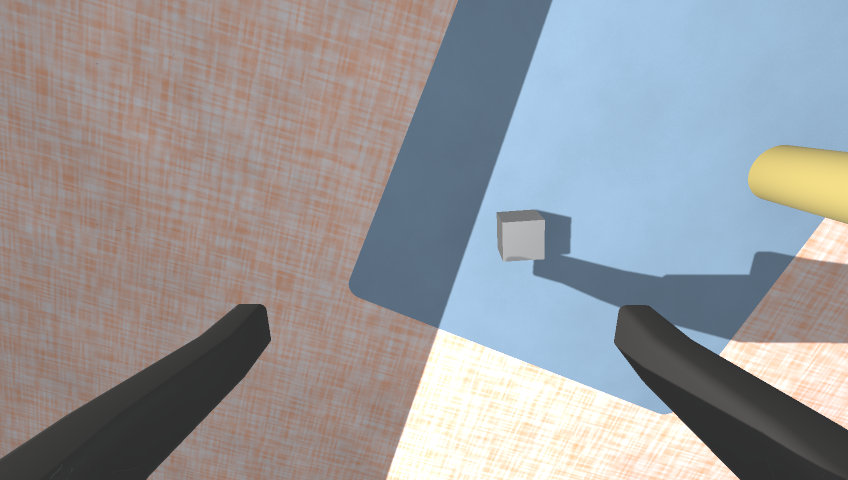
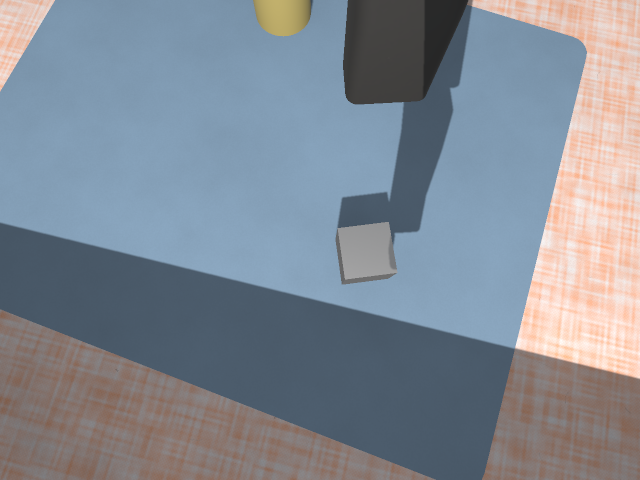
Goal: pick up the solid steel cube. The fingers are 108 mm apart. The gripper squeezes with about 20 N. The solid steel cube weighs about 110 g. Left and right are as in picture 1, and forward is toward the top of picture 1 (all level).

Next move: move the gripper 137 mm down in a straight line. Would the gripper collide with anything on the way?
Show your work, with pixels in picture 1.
Path of the gripper's tip: (439, 325) to (439, 213)
Height above the table: 135 mm to -3 mm
After 112 mm, a finger hits the solid steel cube at (534, 233).
Answer: Yes.
